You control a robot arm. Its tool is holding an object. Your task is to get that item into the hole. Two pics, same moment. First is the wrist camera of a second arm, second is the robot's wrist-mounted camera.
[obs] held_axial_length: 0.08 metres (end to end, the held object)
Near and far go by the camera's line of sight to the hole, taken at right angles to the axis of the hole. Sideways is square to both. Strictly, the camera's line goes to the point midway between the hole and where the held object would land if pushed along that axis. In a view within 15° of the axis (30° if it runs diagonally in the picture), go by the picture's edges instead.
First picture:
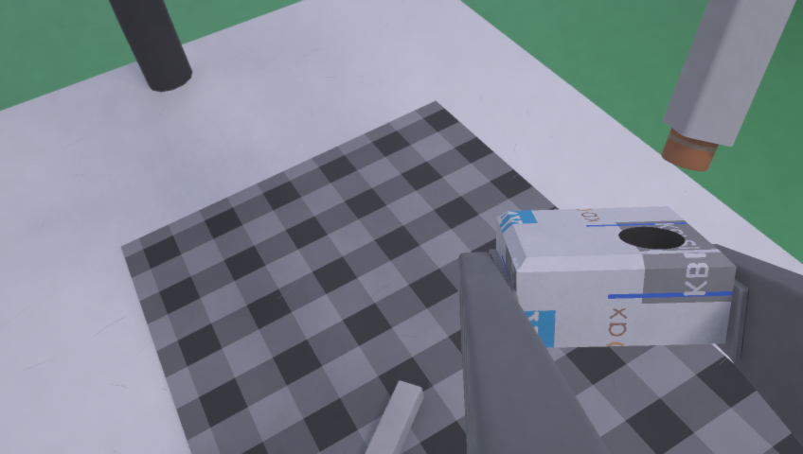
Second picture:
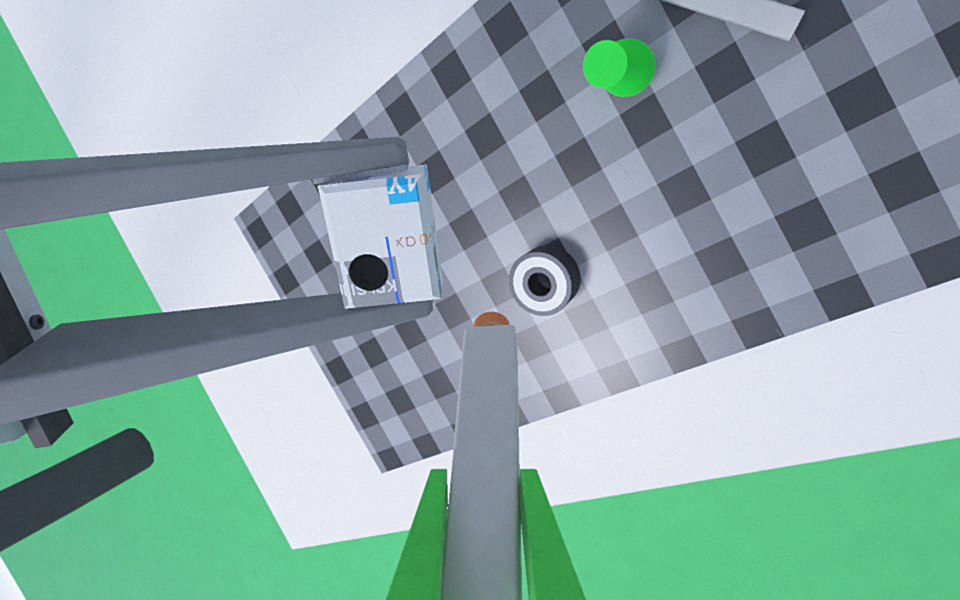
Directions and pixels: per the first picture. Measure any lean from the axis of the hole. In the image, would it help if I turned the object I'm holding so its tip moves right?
Yes
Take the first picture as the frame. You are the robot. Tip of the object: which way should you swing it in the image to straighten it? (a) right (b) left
a
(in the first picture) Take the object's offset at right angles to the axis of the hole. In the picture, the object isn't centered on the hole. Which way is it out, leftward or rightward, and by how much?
Rightward, 4.4 mm
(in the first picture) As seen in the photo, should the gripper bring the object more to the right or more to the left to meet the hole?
It should bring it more to the left.
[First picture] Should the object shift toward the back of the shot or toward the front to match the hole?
Toward the front
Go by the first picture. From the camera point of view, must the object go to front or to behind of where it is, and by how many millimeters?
To front, 36.0 mm
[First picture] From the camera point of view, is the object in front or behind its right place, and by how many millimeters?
Behind, 36.0 mm
